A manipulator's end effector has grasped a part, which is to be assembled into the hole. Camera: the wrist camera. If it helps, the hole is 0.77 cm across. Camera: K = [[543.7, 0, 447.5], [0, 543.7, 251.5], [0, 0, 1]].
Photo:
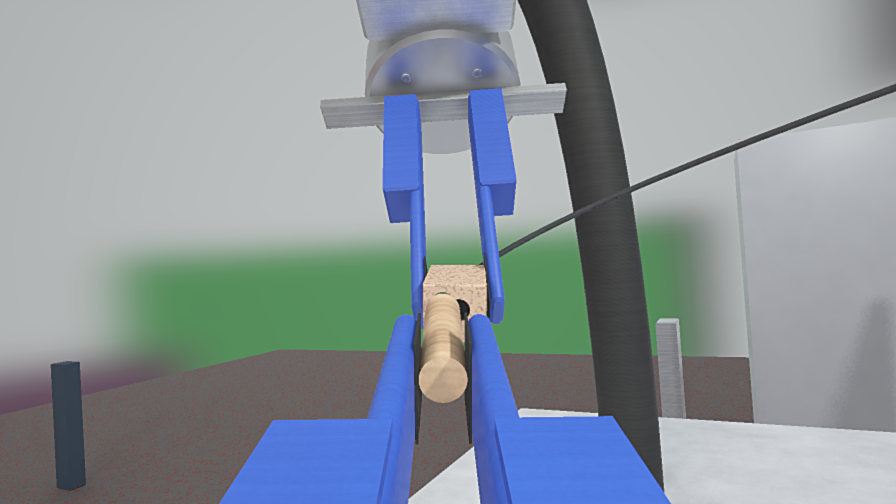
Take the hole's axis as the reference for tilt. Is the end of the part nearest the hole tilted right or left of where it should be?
left

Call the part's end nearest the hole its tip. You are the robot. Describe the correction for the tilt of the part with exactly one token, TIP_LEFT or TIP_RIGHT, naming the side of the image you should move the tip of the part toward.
TIP_RIGHT

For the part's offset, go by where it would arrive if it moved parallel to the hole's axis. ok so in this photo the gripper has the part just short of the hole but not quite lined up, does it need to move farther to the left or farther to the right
farther to the right

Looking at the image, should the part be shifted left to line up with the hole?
No

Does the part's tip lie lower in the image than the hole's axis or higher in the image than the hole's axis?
Higher

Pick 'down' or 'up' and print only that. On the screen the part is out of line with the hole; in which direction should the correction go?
down

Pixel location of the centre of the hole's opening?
(458, 310)

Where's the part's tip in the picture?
(442, 302)

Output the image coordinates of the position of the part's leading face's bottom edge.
(442, 313)

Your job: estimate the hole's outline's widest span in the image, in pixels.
23

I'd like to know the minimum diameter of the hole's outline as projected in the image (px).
22

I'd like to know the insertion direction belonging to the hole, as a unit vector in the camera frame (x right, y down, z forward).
[0.05, -0.16, 0.99]

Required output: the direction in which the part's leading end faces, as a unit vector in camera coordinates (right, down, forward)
[-0.01, -0.16, 0.99]

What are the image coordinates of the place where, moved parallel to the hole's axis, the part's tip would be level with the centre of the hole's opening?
(443, 296)
